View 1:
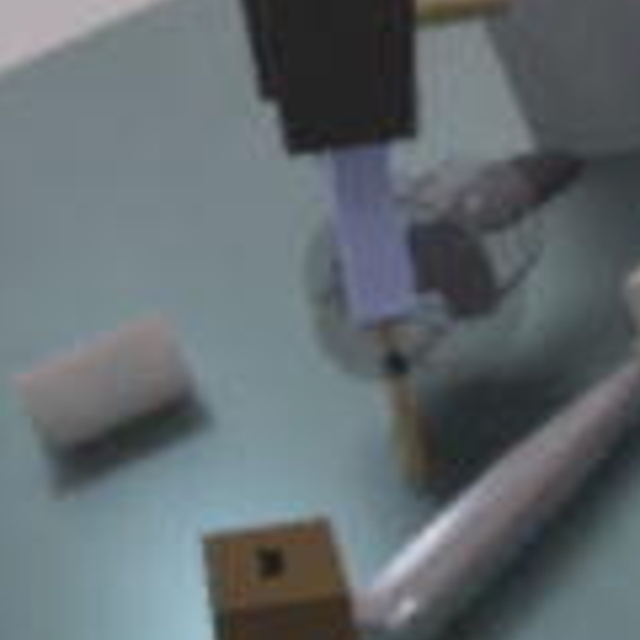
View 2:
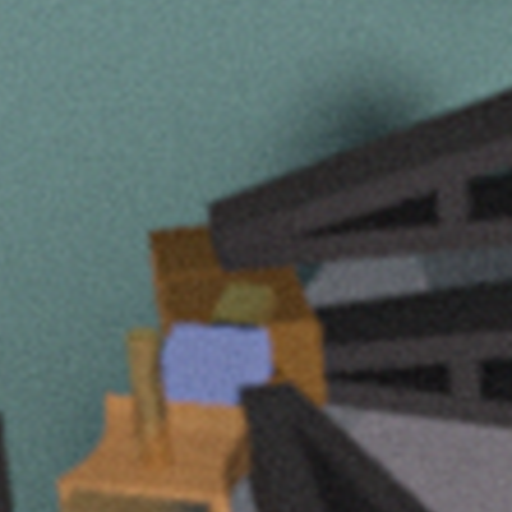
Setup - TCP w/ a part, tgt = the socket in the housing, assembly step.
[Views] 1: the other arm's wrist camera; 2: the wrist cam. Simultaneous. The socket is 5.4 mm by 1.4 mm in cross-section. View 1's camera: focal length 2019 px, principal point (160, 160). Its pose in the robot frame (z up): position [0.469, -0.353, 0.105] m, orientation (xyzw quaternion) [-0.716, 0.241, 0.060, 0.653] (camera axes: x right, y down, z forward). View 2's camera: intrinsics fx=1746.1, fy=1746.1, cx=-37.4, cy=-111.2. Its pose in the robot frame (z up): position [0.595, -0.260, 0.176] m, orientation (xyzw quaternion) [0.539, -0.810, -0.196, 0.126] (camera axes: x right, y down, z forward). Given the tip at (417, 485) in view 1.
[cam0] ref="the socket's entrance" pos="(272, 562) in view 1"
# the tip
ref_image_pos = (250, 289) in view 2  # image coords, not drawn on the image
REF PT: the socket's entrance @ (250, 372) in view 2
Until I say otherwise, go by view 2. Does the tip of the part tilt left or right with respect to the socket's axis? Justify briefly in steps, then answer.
Tip at (250, 289)
30 mm back along its center line: (150, 501)
If it were straight, that would be at (323, 486)
The difference has a component of 169.8 px left
At about 15.59 px/mm, that's 169.8 / 15.59 = 10.9 mm
Its tail end leans asin(10.9 / 30) = 21° that way, so its tip points right
=> right

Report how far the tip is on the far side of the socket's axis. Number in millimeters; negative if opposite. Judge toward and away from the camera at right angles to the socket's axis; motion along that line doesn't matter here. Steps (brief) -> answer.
View 2: tip at (250, 289), socket at (250, 372)
View 1: tip at (417, 485), socket at (272, 562)
Let g be the gap along the axis, d the offset away from view 2's camera, and s the offset to the right in view 2
s ≈ 2.2 mm
In view 2 it looks -6.0 mm out along the axis: 0.47 g + 0.88 d - 0.01 s = -6.0
In view 1 it looks 3.3 mm out along the axis: 0.93 g - 0.1 d - 0.36 s = 3.3
Solving: g = 3.5 mm, d = -8.6 mm
=> -8.6

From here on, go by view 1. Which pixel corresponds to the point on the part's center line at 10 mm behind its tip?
(384, 316)

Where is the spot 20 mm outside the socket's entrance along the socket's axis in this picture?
(228, 231)

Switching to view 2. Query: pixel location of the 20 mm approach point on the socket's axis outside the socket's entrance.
(294, 500)

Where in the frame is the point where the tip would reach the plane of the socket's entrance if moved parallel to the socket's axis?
(243, 271)

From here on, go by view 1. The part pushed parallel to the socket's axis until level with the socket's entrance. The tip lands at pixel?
(424, 542)

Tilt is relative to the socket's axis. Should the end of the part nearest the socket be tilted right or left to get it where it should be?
left

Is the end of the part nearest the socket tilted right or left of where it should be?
right
